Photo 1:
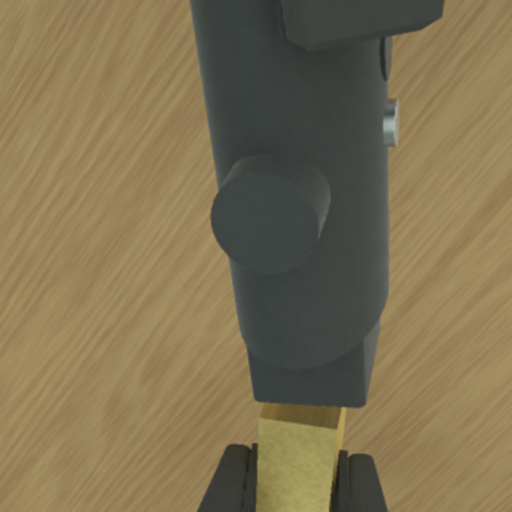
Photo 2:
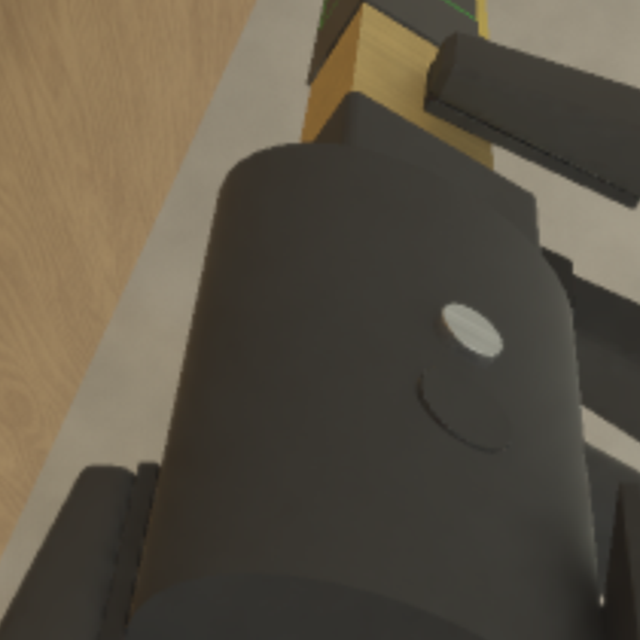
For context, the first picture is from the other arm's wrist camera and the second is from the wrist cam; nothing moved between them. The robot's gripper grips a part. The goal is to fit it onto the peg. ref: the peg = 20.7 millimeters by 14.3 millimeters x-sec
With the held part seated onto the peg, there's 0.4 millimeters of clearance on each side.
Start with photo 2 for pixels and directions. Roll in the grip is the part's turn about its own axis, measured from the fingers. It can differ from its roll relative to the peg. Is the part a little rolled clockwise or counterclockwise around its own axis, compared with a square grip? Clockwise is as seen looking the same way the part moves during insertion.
Clockwise
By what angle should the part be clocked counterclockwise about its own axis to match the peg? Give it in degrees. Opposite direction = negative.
+1
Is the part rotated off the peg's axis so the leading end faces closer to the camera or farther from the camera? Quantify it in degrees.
8 deg closer
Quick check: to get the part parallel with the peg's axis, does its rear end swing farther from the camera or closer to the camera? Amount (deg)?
8 deg closer
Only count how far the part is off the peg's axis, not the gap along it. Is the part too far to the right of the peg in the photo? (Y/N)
Y
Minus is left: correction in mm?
-1 mm
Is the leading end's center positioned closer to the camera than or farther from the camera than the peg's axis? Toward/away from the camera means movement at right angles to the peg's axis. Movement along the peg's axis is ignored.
Closer
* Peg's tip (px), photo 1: (307, 390)
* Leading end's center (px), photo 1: (320, 360)
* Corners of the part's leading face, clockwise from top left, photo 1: (281, 318), (381, 322), (365, 409), (252, 403)
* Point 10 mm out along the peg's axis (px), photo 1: (310, 346)
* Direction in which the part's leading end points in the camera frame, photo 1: [0.08, 0.77, 0.63]
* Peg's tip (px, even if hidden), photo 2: (391, 195)
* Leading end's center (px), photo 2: (401, 205)
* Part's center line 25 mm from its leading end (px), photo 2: (396, 322)
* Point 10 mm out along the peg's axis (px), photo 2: (390, 226)
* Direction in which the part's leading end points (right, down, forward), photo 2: [0.02, -0.57, 0.82]
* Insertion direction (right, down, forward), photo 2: [0.02, -0.44, 0.90]
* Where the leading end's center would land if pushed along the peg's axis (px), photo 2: (402, 183)
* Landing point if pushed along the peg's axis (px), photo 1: (317, 392)
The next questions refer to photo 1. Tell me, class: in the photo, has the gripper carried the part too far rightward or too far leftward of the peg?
It has carried it too far rightward.
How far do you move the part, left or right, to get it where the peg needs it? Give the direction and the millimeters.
2 mm left
